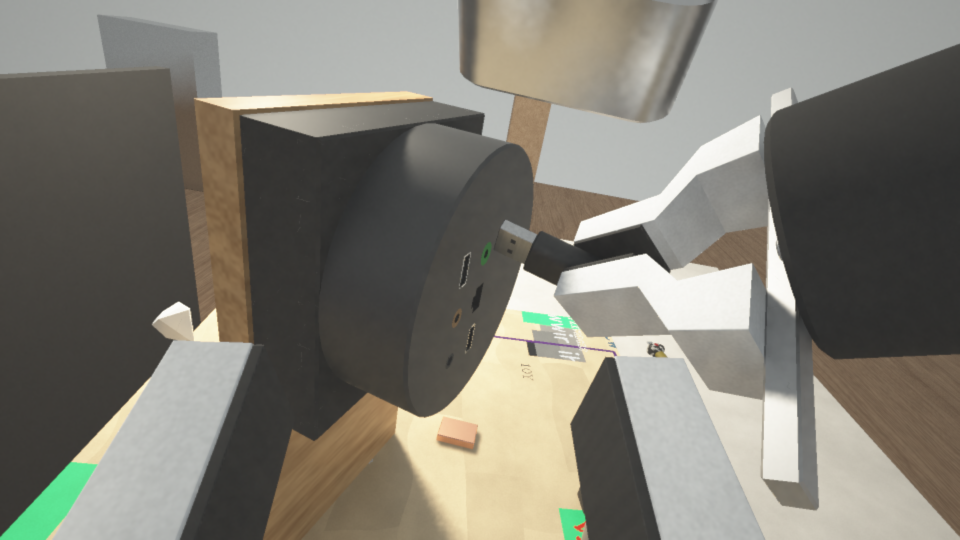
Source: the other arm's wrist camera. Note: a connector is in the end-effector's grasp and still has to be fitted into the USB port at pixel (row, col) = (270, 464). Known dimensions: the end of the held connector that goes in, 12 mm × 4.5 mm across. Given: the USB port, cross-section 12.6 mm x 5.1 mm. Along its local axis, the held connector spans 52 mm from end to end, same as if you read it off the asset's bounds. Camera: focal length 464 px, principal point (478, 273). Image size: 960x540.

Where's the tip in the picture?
(498, 234)
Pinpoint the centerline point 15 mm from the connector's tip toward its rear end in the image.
(539, 253)
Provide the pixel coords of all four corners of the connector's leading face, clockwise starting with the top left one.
(505, 218), (498, 241), (492, 250), (499, 227)
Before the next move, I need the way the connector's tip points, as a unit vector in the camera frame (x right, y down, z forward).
[-0.89, -0.44, 0.13]
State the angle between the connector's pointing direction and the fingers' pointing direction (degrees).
50
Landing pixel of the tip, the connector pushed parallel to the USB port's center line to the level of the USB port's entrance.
(471, 226)
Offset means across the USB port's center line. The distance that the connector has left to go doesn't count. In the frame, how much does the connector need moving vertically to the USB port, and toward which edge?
15.6 mm, toward the bottom edge
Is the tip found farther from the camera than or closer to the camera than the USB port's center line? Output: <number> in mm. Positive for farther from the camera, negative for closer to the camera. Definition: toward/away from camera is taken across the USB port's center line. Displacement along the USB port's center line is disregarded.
-8.3
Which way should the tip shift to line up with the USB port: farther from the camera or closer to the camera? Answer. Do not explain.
farther
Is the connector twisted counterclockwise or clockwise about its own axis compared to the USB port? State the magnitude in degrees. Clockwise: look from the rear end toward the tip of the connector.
26° counterclockwise
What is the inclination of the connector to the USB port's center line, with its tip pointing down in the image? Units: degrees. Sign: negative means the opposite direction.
-7
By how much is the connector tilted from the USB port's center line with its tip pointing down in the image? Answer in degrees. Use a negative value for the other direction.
-7
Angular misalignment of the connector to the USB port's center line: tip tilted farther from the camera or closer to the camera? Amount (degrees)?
10° closer
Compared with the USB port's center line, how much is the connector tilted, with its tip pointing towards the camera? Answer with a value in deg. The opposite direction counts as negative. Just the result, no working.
10
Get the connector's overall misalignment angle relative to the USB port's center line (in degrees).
12
